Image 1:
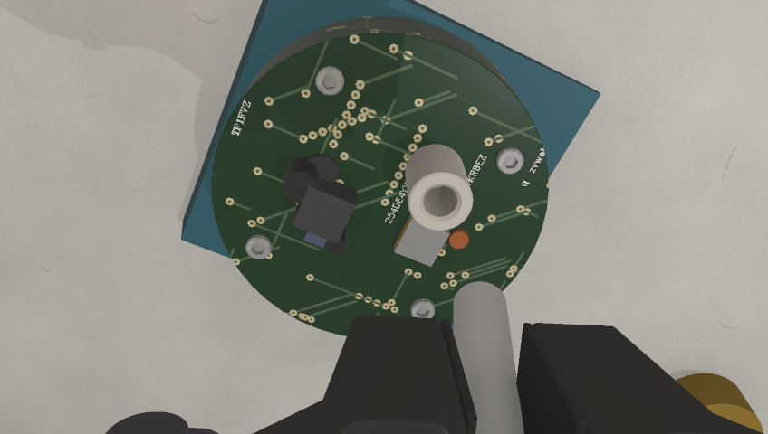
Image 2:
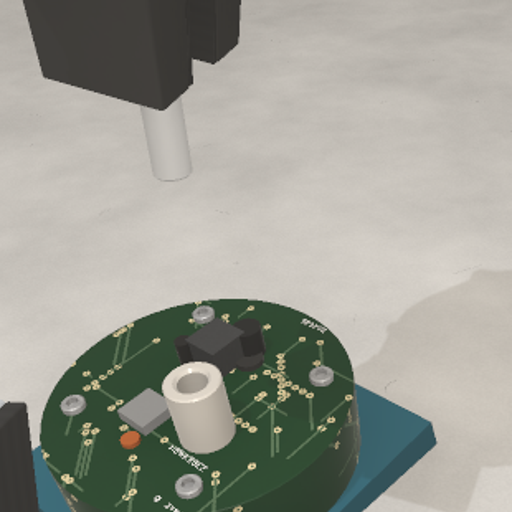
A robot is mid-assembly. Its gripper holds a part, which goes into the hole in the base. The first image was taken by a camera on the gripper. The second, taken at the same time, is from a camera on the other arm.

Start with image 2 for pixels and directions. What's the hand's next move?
Swing the part's rear end 5° left and 4° towards the camera, pivoting on its tip. Shift the part 7 mm left and 5 mm away from the camera. Then guide it straight in.
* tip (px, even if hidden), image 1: (479, 302)
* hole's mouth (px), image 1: (440, 202)
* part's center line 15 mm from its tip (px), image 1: (484, 376)
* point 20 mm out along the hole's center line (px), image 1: (450, 252)
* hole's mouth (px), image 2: (191, 380)
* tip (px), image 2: (173, 174)
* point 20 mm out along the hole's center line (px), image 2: (168, 306)
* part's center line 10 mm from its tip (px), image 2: (162, 115)
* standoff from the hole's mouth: 50 mm
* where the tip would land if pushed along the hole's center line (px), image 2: (229, 387)
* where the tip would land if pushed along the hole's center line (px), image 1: (444, 159)
